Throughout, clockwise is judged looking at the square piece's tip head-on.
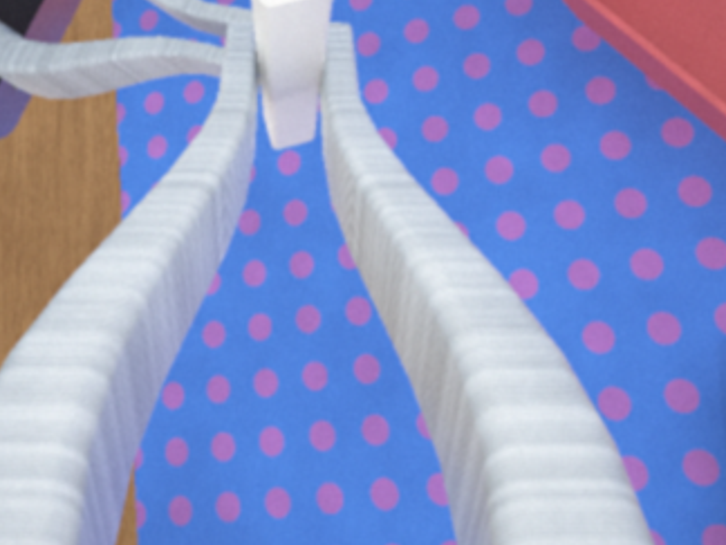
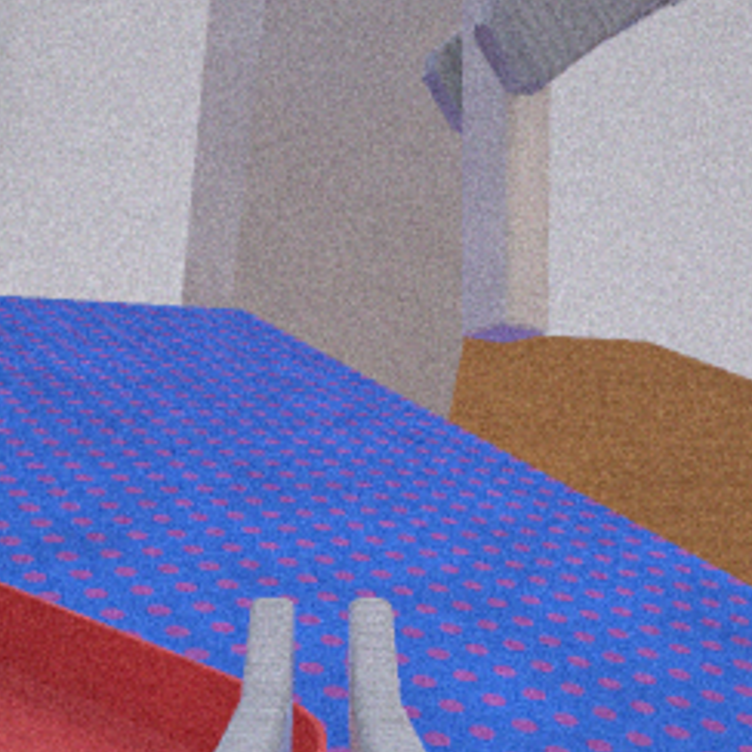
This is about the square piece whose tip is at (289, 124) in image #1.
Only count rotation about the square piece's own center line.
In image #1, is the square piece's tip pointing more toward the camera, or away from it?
away

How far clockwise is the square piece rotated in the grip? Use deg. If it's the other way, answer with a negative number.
16

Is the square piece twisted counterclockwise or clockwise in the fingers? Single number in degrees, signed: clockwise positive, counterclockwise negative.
16
